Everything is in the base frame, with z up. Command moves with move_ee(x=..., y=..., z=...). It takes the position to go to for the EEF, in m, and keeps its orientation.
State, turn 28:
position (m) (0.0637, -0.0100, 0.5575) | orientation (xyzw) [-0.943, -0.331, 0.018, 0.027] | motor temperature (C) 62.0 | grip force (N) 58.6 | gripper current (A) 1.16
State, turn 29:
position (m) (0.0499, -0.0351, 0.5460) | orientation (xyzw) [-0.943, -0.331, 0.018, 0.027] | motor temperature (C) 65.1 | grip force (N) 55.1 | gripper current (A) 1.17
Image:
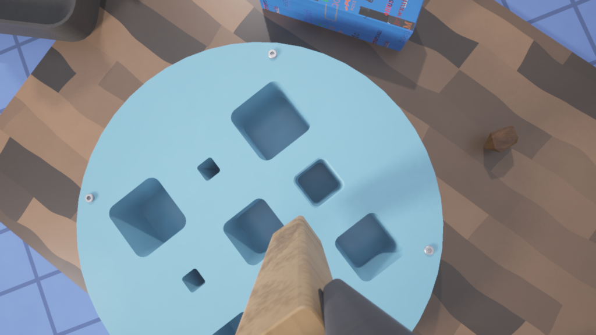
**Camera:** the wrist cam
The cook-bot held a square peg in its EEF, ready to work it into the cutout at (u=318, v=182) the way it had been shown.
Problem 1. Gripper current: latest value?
1.17 A
